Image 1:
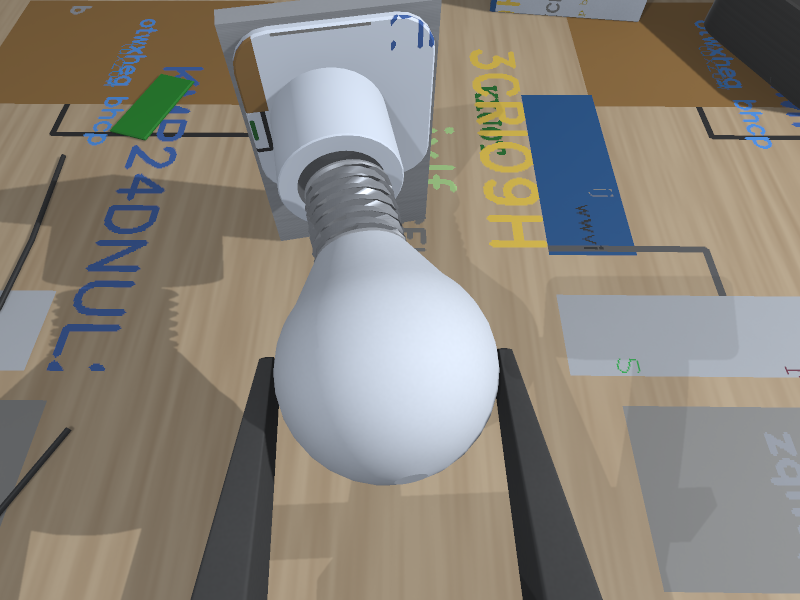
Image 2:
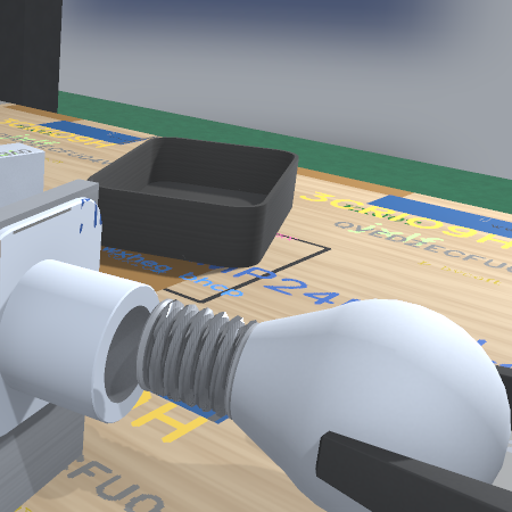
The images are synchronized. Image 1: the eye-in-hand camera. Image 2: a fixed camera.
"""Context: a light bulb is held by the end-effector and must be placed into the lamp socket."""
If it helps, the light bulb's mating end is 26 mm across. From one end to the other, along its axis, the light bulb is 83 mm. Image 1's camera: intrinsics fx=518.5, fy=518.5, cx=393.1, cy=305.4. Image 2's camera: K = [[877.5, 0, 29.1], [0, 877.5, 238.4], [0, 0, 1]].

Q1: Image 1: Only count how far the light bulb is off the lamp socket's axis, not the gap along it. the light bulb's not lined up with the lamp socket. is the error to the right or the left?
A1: to the right

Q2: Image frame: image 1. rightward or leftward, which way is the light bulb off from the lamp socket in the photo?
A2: rightward

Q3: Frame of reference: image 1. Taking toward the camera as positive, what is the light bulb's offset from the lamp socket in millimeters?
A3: 5 mm
